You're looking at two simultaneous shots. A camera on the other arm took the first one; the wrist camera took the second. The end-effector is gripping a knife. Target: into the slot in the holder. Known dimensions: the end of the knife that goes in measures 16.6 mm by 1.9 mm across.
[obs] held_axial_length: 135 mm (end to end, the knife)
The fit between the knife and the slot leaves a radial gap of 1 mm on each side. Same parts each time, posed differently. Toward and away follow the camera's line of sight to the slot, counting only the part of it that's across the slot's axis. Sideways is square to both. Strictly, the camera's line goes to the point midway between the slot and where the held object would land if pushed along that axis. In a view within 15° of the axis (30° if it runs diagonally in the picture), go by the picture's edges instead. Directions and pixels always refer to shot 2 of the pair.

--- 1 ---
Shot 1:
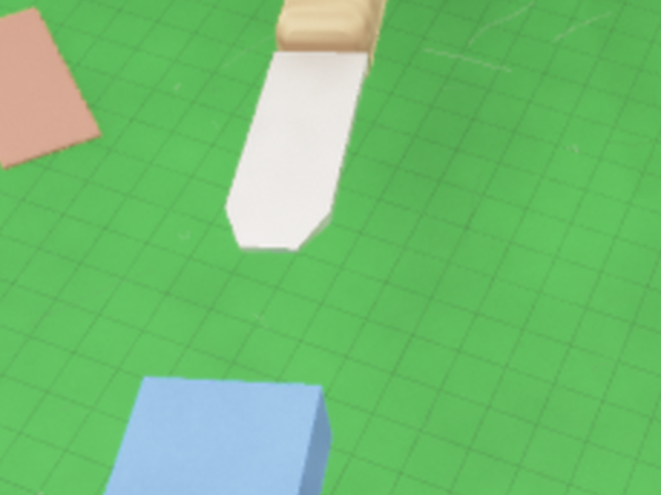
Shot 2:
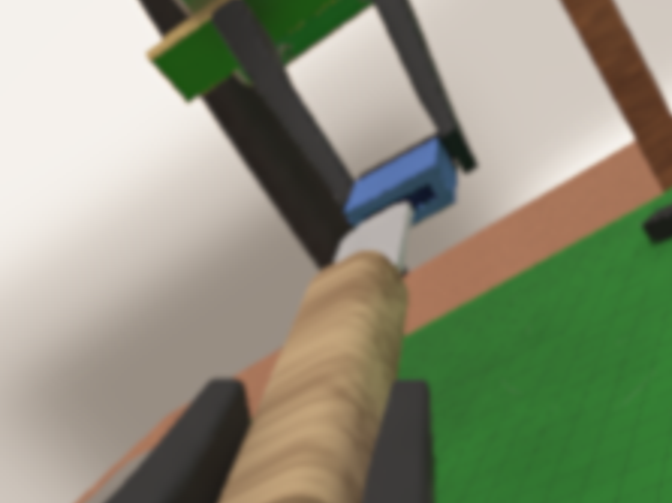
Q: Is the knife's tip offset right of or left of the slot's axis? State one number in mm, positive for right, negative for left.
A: -2.7
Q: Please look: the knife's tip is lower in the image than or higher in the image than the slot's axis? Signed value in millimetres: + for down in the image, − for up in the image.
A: -5.1
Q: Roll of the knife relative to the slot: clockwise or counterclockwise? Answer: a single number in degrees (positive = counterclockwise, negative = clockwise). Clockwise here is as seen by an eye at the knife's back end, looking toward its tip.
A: 1
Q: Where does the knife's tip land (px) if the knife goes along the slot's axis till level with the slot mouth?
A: (388, 187)

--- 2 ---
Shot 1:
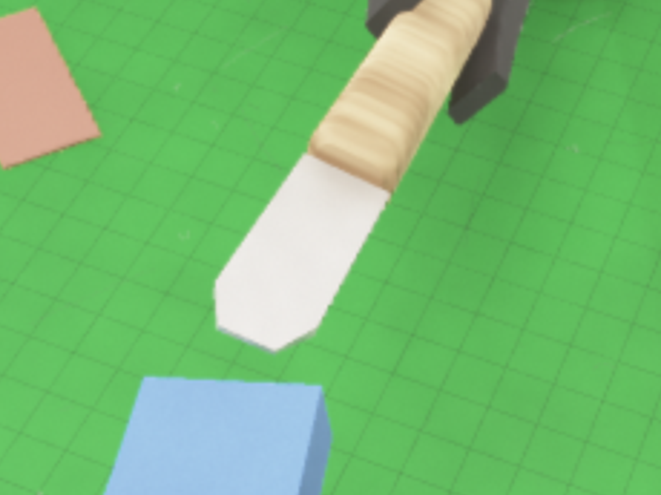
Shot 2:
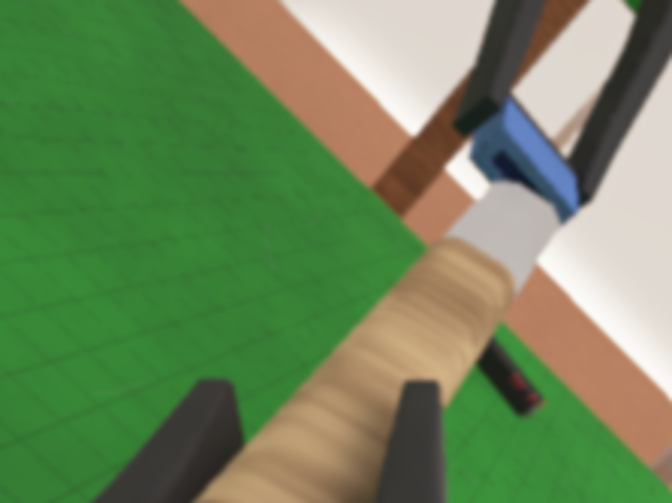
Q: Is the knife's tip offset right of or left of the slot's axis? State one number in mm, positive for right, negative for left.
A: 2.4
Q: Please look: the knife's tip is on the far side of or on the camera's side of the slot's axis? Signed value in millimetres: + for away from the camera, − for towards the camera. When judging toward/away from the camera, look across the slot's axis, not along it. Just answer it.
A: -1.1
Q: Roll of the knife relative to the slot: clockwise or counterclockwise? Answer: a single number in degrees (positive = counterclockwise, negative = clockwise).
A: 20
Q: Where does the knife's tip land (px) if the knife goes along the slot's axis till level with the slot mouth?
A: (534, 182)

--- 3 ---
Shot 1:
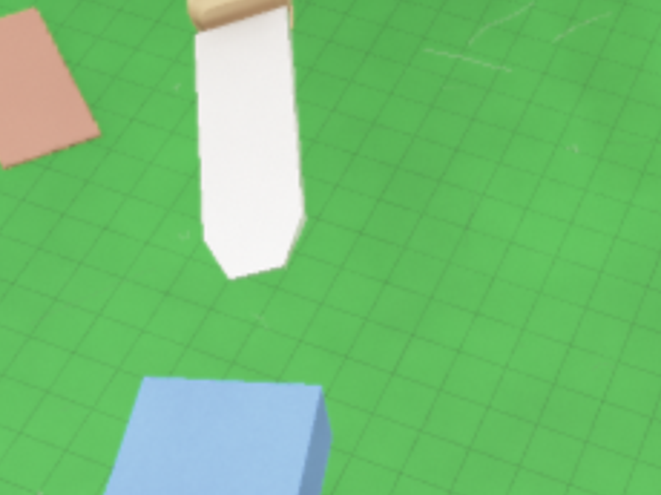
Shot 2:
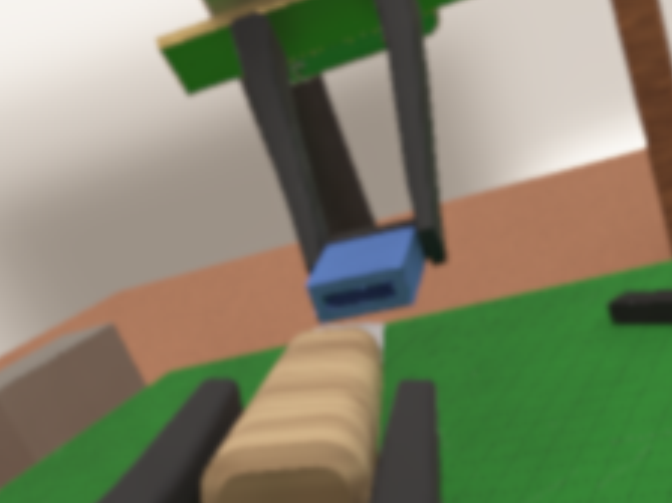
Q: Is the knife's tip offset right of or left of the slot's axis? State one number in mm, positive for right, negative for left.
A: 0.4
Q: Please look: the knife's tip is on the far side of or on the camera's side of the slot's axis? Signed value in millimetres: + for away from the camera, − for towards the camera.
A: -3.0
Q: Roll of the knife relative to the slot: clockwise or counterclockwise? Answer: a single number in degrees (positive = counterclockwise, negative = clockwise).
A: -10
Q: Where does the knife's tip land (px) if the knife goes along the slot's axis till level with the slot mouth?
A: (365, 286)
